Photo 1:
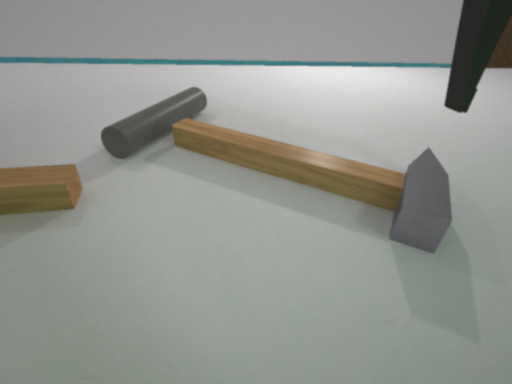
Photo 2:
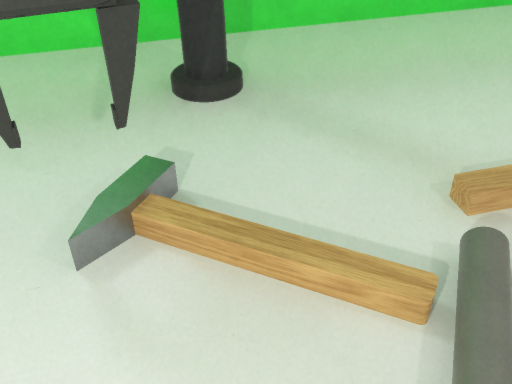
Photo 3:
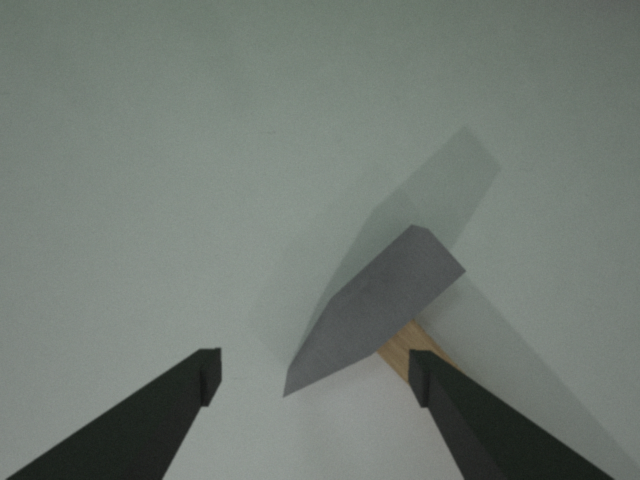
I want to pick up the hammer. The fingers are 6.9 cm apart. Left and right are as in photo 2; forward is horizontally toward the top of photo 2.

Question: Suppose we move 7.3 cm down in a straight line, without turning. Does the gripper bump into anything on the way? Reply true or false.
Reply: true
